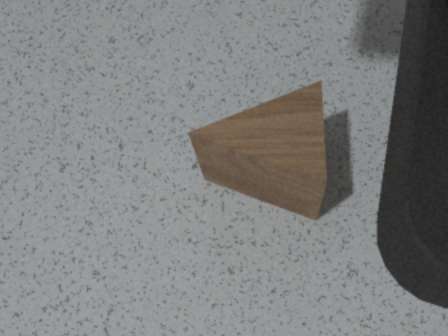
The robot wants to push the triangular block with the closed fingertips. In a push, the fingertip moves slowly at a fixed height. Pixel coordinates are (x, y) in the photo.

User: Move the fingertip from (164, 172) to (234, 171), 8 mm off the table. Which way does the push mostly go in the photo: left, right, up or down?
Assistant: right

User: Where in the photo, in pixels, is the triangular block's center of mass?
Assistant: (278, 157)

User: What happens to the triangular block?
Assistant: It slides along with almost no turn.
